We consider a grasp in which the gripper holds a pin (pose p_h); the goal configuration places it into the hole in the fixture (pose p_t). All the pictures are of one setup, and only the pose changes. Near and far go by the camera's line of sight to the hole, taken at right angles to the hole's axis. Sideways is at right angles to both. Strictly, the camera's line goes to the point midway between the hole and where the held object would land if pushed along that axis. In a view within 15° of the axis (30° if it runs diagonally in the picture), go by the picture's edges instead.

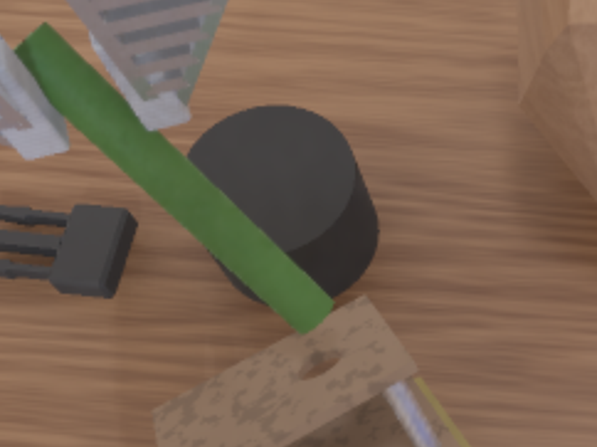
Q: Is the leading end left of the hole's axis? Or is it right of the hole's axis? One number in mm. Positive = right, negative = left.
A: 4.4
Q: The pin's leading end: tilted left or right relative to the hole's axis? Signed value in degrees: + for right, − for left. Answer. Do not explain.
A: 15

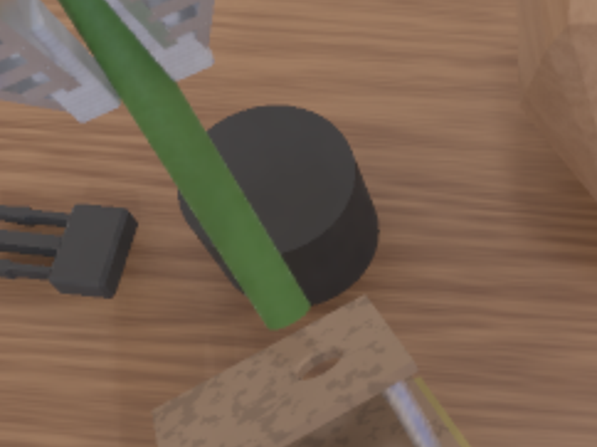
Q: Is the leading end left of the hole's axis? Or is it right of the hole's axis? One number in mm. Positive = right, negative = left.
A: 0.0
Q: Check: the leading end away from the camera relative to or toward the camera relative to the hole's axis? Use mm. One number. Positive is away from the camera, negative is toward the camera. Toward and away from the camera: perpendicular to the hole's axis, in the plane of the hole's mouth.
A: 0.0
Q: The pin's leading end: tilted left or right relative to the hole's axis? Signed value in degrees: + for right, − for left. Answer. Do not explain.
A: 0

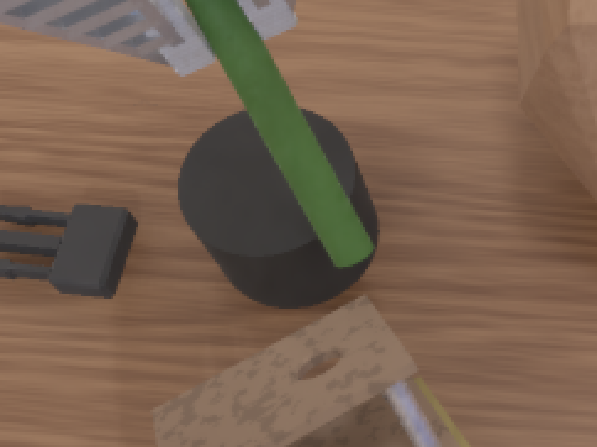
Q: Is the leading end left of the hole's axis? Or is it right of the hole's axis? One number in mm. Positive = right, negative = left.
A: 17.9
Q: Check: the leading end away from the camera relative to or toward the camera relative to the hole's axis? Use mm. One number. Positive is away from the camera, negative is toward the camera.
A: 22.0
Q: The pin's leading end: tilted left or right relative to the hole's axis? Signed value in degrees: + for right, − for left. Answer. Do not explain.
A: 0

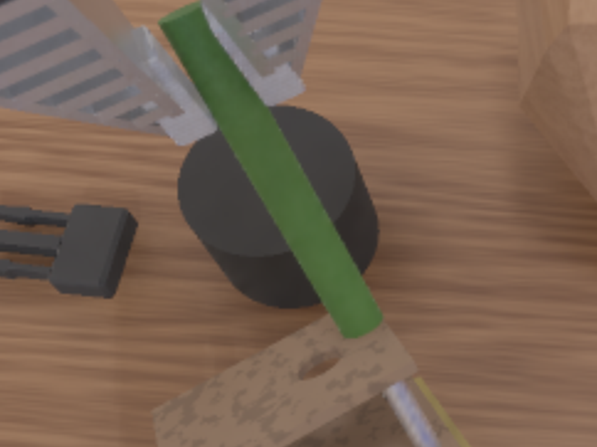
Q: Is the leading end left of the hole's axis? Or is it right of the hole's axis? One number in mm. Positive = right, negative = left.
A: 11.7
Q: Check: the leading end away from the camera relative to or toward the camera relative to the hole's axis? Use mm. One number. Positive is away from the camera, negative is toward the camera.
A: 3.6
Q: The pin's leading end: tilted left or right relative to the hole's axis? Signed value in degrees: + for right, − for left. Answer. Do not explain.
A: 0

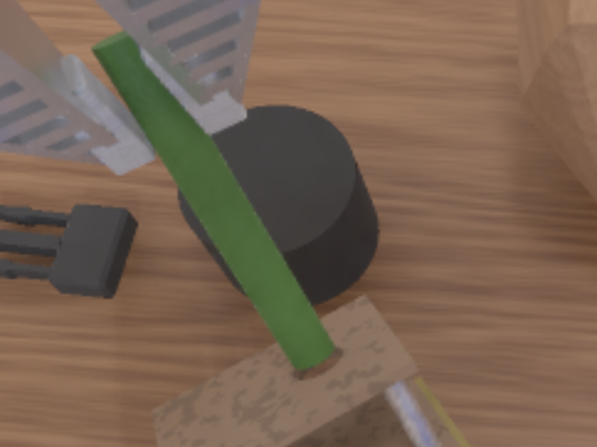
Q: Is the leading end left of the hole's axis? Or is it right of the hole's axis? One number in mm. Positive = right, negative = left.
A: 0.1
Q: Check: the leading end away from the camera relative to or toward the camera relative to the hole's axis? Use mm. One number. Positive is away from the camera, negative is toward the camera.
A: -0.1
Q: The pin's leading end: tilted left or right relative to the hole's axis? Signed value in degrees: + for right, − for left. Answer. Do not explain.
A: 0

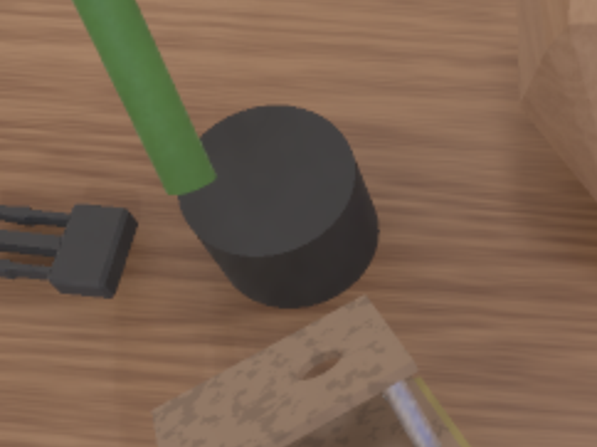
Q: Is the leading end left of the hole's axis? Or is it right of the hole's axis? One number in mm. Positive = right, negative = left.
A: -2.4
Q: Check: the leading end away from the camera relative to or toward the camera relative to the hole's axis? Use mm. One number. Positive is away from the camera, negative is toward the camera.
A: 5.8
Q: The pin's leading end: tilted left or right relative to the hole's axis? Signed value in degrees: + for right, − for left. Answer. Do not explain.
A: -7
